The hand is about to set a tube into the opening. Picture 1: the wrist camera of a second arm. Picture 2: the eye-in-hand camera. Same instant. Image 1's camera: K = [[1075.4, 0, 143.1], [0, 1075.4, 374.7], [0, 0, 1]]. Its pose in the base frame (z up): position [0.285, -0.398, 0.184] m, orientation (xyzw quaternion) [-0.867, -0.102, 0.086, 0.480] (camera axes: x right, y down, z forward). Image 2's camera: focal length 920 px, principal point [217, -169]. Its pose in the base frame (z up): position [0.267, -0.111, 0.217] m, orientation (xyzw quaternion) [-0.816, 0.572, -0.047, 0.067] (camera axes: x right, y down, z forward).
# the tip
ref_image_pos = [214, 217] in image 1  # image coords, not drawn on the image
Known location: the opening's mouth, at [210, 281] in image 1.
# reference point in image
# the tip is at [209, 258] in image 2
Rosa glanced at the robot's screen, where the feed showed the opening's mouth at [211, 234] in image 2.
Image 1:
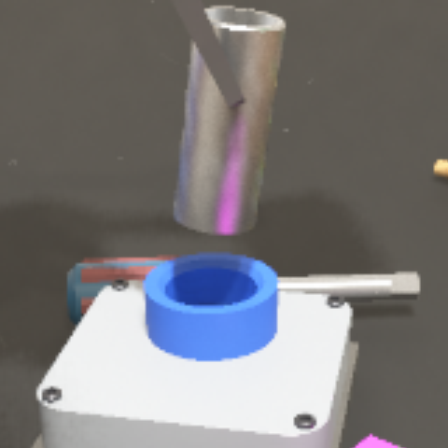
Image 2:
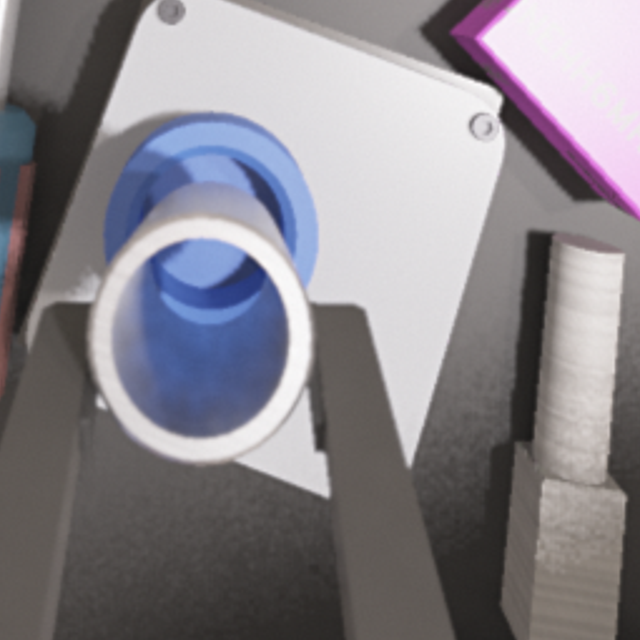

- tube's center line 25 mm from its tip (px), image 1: [225, 131]
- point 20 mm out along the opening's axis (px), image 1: [209, 218]
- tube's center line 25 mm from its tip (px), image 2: [206, 285]
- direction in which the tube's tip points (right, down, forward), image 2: [0.01, 0.30, 0.95]
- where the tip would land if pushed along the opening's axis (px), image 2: [210, 226]
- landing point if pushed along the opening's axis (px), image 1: [215, 281]
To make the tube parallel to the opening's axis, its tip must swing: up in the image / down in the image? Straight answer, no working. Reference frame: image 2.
up
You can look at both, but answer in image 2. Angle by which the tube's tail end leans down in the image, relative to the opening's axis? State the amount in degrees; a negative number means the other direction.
-8
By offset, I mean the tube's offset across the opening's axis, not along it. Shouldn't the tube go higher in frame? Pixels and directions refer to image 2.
No
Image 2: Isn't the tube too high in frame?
Yes
